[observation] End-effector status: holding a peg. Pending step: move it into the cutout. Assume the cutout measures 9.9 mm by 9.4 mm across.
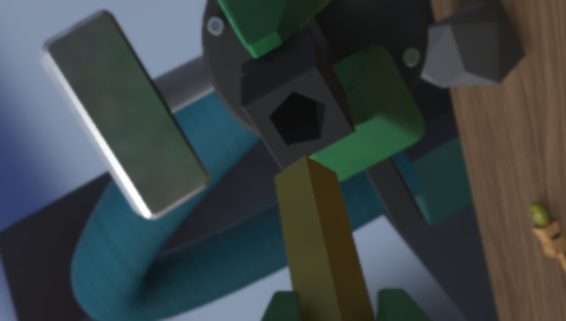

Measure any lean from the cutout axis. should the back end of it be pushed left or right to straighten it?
left
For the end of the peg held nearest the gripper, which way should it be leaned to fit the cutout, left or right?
left
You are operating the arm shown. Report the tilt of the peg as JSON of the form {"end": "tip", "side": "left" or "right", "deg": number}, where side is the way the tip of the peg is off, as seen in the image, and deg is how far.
{"end": "tip", "side": "left", "deg": 2}
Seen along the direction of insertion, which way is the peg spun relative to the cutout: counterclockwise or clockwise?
It's spun clockwise.
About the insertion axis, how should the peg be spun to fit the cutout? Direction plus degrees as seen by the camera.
CCW 10°
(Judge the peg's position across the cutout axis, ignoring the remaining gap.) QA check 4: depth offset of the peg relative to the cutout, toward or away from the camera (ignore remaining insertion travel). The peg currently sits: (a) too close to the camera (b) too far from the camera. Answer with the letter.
b
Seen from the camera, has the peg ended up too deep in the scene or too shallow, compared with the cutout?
Too deep
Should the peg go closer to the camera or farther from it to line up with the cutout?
Closer
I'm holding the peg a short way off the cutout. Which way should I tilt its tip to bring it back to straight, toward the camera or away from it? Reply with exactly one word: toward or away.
away
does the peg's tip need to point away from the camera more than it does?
yes
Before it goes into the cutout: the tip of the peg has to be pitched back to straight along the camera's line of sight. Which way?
Away from the lens
